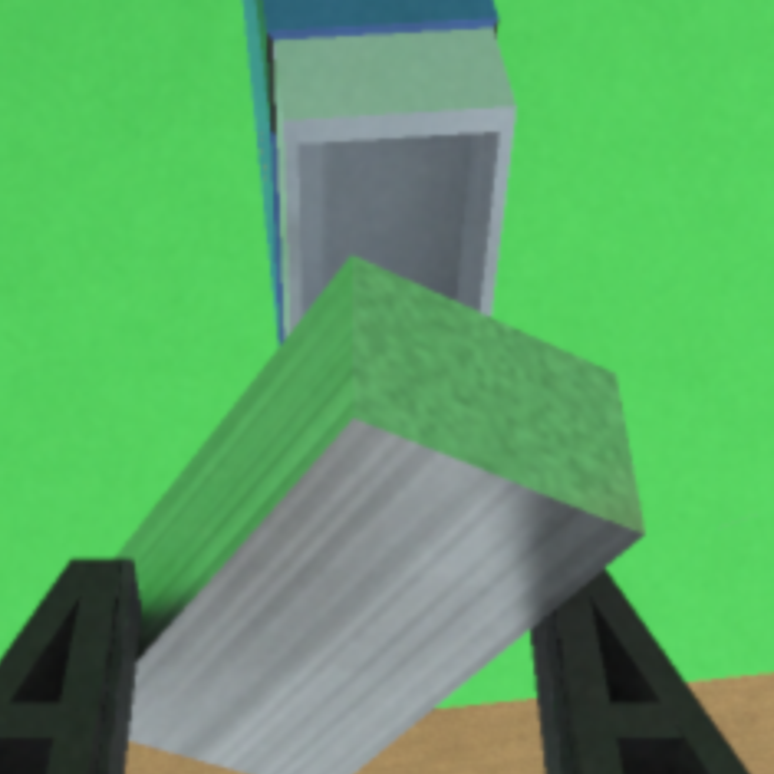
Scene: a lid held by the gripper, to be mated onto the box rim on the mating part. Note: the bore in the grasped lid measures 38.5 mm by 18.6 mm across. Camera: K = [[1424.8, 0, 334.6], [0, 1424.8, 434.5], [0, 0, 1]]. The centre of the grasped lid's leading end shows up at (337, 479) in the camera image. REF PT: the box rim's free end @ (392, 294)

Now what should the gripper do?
Swing the lid's rear end 6° right and 2° away from the camera, pivoting on its leading end. Turn it 30° counterclockwise, as seen from its rear end. Move the lid 6.9 mm right and 6.1 mm towards the camera. Then push it straight on.

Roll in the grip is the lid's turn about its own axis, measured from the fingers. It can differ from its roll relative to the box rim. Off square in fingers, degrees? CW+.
+30°
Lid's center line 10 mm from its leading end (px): (337, 578)
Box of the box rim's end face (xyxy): [283, 106, 516, 444]
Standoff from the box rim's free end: 14.0 mm
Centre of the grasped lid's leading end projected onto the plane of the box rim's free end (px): (321, 355)
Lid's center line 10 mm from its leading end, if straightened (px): (350, 580)
